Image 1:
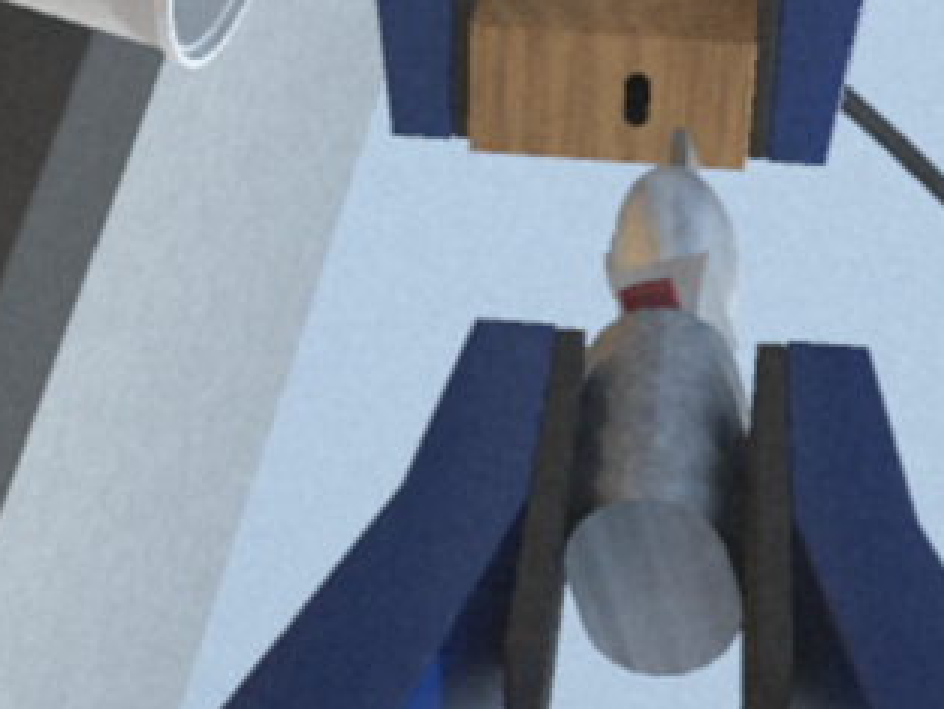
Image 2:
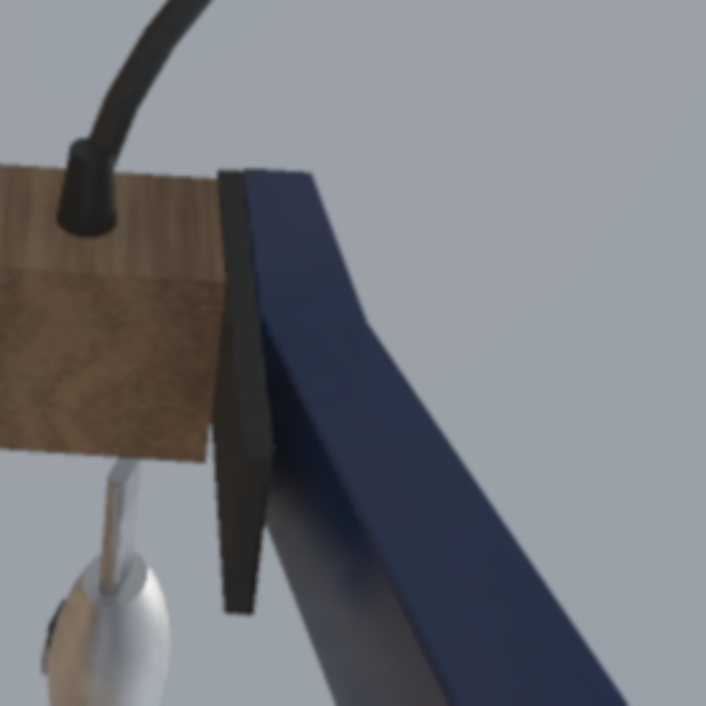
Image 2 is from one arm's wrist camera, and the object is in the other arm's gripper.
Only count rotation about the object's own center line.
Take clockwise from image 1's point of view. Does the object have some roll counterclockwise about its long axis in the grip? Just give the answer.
yes

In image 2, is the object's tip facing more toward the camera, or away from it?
toward

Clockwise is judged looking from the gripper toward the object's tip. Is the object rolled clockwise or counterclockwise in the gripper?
counterclockwise

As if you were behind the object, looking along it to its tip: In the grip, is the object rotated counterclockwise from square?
yes

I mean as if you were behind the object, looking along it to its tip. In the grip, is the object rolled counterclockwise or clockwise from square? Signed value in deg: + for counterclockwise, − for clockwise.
19.0
